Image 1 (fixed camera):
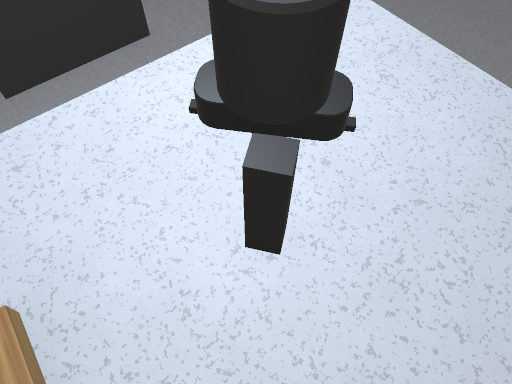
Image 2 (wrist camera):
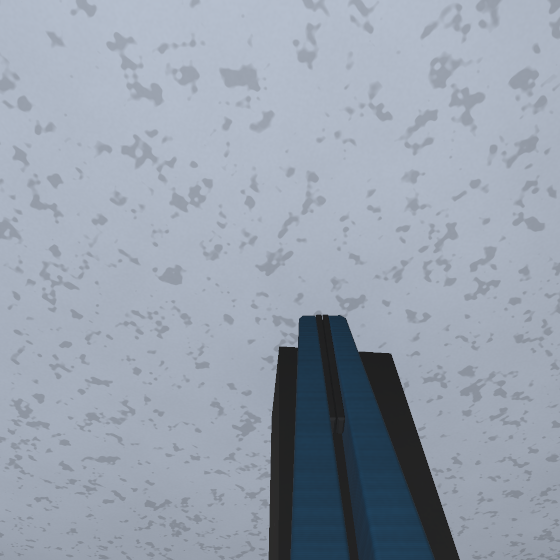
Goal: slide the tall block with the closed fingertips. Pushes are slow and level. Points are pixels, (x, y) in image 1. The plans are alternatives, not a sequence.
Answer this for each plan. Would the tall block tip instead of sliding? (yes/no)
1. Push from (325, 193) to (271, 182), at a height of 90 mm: yes
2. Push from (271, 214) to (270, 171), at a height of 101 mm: yes
